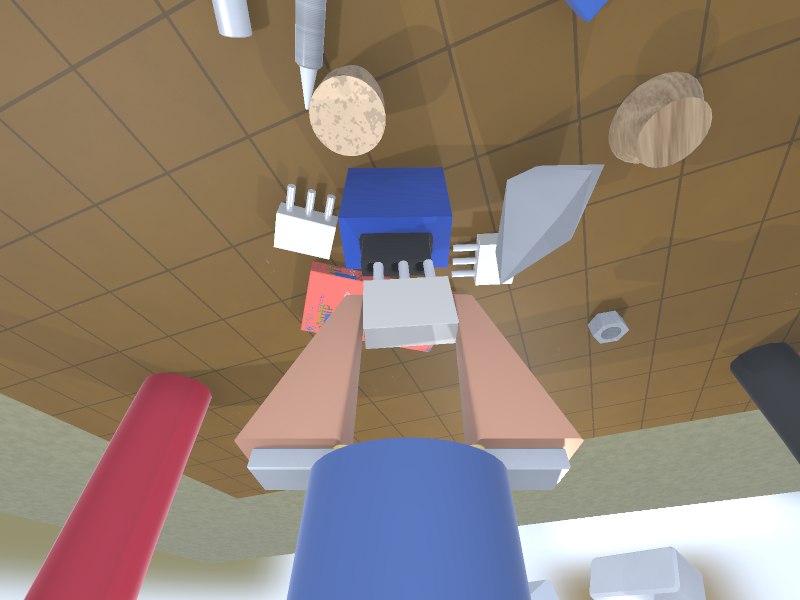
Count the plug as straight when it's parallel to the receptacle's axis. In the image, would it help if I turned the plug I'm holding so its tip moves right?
Yes

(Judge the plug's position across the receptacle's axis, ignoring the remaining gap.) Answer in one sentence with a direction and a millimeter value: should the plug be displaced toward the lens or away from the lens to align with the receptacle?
It should be displaced 4.2 mm away from the lens.

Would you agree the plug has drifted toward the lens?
Yes

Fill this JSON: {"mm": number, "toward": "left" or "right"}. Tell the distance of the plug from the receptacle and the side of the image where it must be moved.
{"mm": 3.3, "toward": "left"}

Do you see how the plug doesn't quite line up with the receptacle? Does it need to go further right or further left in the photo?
It needs to go further left.
